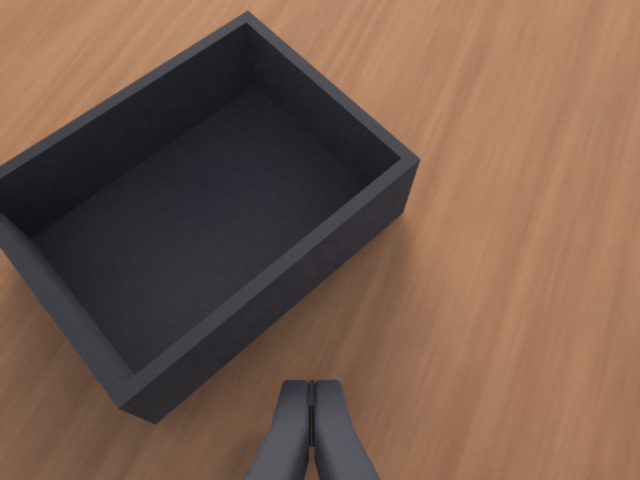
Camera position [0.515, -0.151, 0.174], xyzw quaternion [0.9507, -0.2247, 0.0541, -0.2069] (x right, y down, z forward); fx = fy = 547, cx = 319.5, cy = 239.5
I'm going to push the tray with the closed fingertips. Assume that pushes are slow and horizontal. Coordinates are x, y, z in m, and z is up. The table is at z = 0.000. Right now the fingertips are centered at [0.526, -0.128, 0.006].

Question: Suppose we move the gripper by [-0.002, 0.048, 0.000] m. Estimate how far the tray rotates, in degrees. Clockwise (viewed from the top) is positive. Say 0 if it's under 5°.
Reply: 0
